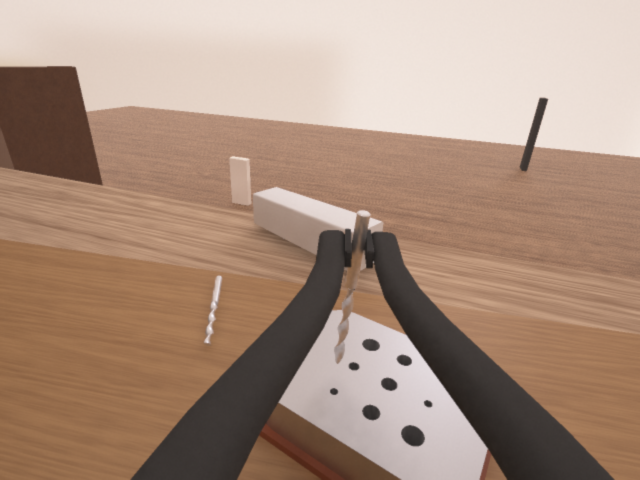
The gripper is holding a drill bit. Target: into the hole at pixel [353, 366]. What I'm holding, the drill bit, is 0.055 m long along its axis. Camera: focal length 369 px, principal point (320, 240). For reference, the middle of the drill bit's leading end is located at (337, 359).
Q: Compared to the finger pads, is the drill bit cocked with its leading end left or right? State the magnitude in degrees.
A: 6° left
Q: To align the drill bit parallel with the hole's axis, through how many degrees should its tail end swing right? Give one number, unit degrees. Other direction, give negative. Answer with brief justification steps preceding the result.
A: Leading end at (337, 359)
50 mm back along its center line: (361, 228)
If it were straight, that would be at (348, 226)
The difference has a component of 12.3 px right
At about 3.57 px/mm, that's 12.3 / 3.57 = 3.4 mm
Its tail end leans asin(3.4 / 50) = 4° that way, so its leading end points left
Answer: -4
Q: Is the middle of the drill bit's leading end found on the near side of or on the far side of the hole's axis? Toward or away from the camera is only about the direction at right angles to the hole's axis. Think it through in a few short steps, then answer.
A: Leading end at (337, 359), hole at (353, 366)
Gap along the axis ≈ 7.3 mm
Pushed straight in, it lands at (336, 375)
Its miss has a component of 11.2 px to the near side
Scale that way ≈ 2.12 px/mm
Offset = 11.2 / 2.12 = 5.3 mm
Answer: Near side
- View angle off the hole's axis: 45°
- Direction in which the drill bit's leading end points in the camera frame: [-0.11, 0.89, 0.45]
